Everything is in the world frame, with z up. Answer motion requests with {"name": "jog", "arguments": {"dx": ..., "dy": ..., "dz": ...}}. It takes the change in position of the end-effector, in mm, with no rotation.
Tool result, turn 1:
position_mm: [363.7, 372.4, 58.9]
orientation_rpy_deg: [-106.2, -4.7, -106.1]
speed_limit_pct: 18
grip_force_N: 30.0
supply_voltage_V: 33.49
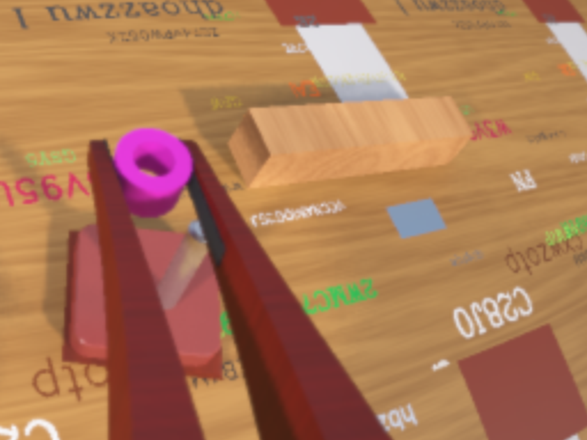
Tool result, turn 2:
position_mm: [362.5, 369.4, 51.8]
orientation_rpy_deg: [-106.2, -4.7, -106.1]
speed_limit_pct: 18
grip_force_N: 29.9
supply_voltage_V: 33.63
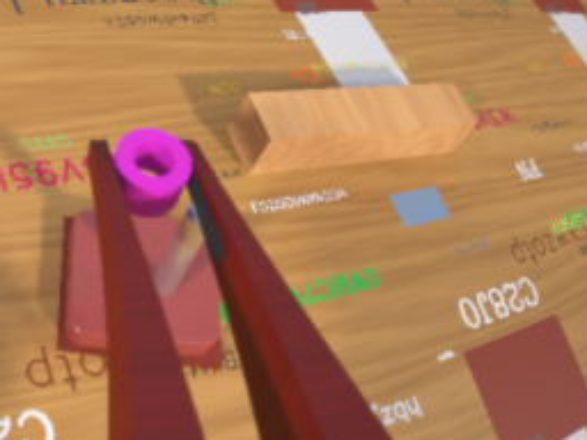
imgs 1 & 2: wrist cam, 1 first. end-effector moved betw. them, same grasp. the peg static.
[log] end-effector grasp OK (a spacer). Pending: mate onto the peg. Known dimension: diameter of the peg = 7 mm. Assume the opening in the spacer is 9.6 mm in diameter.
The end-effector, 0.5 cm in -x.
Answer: {"name": "jog", "arguments": {"dx": -5.0, "dy": 0.0, "dz": 0.0}}

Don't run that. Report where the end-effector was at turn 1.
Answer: [363.7, 372.4, 58.9]
